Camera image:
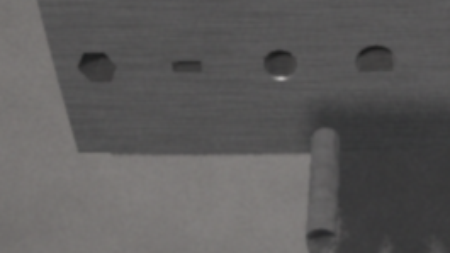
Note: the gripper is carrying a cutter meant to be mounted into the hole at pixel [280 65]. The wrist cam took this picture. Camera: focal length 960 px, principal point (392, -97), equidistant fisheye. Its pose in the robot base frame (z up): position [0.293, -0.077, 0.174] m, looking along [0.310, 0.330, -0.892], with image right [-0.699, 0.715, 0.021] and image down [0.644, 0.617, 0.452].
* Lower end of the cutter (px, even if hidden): (325, 136)
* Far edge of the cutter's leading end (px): (324, 144)
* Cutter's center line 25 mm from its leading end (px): (321, 238)
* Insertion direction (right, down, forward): [-0.02, -0.45, 0.89]
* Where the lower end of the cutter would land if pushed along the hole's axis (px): (330, 52)
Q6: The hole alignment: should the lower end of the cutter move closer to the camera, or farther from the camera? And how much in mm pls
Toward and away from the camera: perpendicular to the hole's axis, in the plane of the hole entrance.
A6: Farther, 4 mm
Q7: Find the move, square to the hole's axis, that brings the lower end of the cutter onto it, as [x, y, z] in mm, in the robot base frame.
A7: [9.3, -5.2, 0.0]
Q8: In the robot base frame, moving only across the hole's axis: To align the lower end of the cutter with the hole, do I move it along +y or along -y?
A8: -y
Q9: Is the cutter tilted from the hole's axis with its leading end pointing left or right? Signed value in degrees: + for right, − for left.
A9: 0
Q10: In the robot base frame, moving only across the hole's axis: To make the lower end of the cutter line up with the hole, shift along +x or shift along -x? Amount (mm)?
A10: +x, 9 mm
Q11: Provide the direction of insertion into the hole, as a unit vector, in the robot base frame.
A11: [0.00, 0.00, -1.00]
